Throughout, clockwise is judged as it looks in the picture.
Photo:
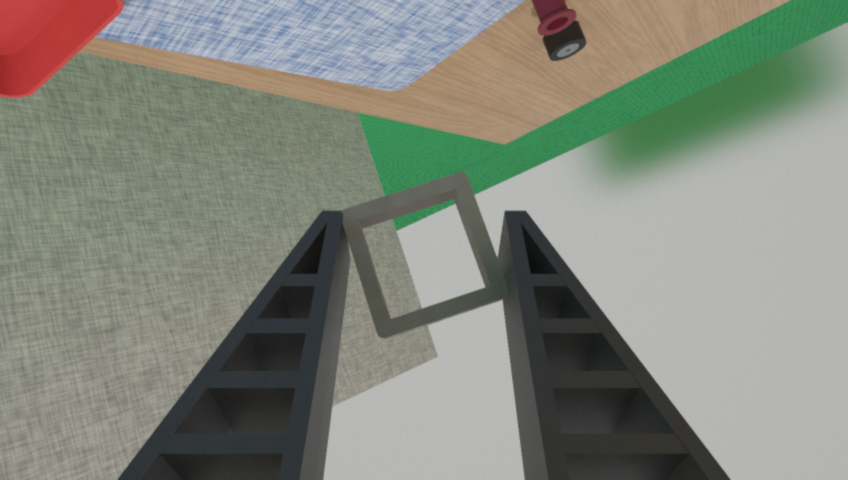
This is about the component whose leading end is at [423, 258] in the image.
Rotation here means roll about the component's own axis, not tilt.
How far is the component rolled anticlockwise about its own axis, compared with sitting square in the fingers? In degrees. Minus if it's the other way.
18
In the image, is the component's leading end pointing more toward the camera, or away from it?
away
